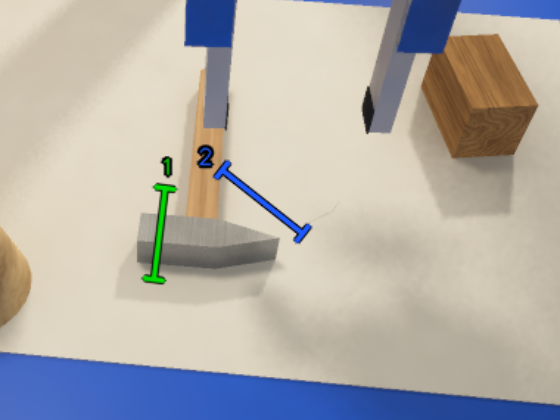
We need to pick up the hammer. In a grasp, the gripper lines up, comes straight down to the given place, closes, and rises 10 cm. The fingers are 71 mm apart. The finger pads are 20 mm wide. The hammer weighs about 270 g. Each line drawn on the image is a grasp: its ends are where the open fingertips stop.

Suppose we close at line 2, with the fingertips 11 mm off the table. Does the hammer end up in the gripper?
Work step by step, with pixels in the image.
Open fingertips: (222, 170) and (302, 233)
Way in: a finger hits the hammer at (220, 164).
Answer: No
